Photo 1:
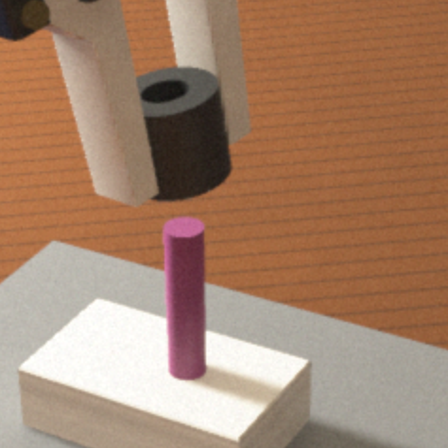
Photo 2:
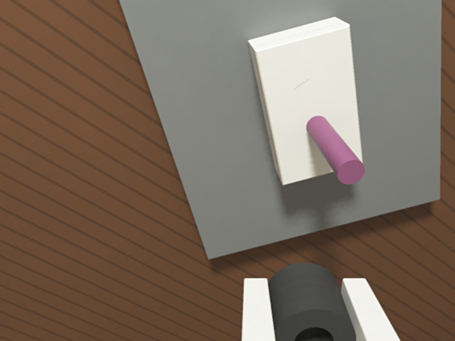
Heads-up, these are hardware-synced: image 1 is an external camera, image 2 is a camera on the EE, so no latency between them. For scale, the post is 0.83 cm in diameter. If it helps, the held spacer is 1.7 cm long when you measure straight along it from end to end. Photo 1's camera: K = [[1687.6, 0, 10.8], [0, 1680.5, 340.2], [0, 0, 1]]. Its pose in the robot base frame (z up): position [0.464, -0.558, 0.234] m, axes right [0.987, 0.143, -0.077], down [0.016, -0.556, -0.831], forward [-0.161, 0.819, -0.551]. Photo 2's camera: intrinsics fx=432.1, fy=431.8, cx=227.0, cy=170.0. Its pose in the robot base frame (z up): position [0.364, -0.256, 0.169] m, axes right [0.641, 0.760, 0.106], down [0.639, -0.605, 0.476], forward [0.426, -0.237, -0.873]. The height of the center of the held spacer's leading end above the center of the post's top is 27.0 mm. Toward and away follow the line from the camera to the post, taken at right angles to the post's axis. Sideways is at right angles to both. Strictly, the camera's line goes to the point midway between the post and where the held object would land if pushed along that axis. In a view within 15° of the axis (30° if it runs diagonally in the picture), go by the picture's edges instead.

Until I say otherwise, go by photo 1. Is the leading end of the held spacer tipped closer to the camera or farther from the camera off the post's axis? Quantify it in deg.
1° farther

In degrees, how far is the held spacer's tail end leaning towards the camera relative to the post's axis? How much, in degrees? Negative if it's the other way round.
1

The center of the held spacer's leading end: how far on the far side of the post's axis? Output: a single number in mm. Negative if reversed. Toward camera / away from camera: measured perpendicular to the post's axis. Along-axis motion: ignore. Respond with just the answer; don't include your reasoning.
-28

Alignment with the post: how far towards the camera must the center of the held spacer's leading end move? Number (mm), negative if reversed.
-28

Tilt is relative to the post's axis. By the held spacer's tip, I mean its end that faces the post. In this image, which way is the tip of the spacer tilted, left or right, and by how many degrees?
Right, 8 degrees

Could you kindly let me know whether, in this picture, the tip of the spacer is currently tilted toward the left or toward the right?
The tip is tilted toward the right.

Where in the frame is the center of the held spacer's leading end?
(180, 175)

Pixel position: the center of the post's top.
(183, 227)

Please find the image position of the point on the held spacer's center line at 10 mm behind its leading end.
(171, 127)

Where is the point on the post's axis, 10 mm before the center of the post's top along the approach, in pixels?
(182, 184)

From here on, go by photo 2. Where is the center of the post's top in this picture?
(351, 172)

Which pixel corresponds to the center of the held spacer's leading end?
(301, 292)

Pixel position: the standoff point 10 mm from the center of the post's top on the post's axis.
(364, 189)

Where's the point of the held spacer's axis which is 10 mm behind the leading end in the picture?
(308, 319)

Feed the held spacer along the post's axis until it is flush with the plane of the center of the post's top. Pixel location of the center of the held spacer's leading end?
(279, 229)

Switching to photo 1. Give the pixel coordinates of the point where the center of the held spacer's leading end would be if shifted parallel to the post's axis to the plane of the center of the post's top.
(183, 301)

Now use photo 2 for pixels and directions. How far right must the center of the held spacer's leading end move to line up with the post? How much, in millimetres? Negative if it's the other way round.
27

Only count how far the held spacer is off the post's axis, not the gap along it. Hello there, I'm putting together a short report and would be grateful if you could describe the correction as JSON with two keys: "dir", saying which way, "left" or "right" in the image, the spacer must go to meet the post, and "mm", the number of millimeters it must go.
{"dir": "right", "mm": 27}
